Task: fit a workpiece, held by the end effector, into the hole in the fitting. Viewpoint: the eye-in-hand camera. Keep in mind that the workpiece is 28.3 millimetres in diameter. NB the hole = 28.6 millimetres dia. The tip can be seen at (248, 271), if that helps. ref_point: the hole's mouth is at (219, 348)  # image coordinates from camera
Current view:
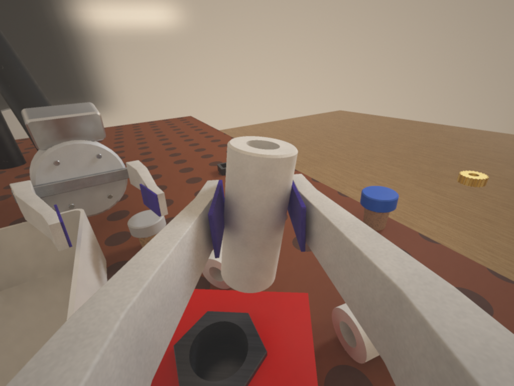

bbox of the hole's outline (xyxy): [189, 321, 248, 381]
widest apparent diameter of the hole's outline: 64 px
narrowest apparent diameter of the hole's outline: 54 px
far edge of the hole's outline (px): (217, 322)
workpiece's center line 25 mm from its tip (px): (253, 231)
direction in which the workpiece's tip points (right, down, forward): [-0.10, 0.89, 0.44]
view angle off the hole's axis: 33°
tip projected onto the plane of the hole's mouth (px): (252, 306)
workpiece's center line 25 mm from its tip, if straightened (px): (244, 231)

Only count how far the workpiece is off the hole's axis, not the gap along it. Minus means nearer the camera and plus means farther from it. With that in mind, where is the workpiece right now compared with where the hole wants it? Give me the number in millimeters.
+18.7 mm

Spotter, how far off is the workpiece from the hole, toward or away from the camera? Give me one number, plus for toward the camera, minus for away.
-18.7 mm

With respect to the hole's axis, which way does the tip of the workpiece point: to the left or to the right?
left

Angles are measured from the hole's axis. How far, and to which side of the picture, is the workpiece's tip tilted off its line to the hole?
9° to the left
